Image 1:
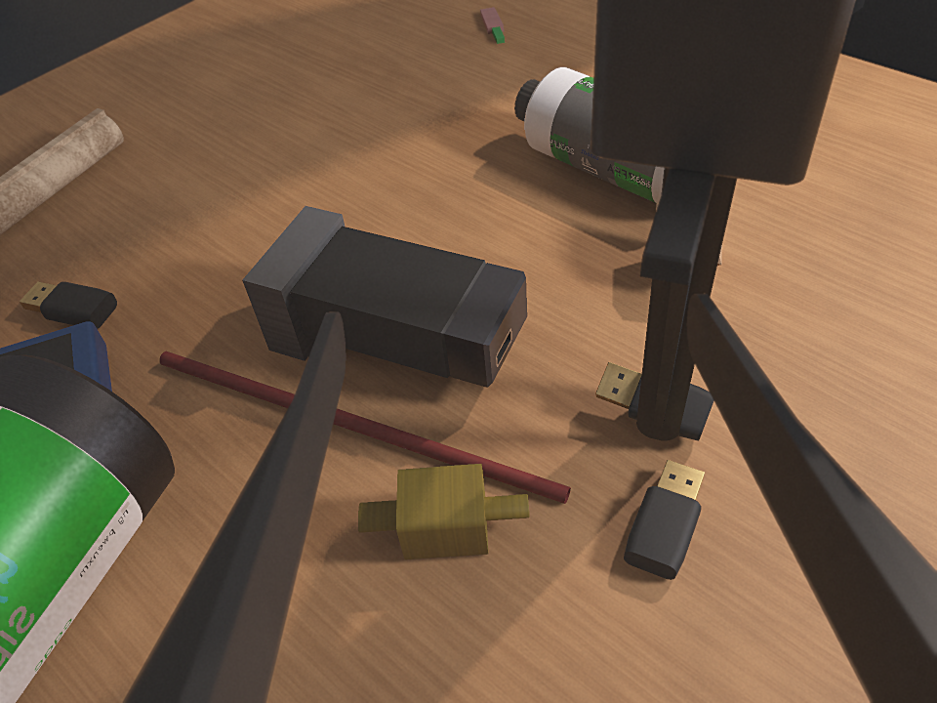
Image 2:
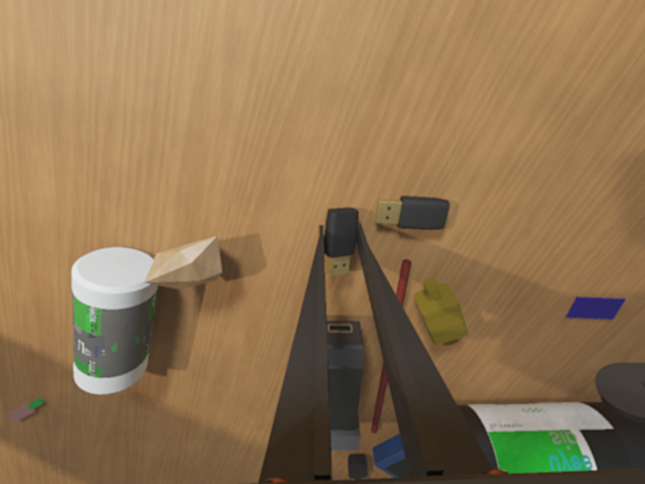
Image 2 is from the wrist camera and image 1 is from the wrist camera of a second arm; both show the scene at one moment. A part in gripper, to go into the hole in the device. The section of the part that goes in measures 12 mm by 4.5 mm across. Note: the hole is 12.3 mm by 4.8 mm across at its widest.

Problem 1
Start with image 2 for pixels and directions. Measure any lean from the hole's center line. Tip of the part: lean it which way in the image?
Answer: Right
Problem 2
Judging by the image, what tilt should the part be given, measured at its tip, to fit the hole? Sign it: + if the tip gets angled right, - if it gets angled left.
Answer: 2.1°
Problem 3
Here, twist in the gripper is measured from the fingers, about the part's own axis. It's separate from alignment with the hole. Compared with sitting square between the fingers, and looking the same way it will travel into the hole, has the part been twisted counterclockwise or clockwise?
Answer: counterclockwise
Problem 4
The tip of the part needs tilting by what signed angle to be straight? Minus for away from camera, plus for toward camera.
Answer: -4.8°
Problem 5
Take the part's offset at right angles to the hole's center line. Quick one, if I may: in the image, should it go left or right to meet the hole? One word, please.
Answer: right
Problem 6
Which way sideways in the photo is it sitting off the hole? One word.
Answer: left
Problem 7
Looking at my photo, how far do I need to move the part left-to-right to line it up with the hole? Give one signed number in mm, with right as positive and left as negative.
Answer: +3.5 mm
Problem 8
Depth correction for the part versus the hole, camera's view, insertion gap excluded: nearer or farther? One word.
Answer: nearer
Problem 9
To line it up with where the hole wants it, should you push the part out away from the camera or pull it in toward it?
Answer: Pull in
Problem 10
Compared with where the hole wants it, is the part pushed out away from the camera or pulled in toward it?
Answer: Pushed out
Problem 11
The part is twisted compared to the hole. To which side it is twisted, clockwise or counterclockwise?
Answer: Counterclockwise
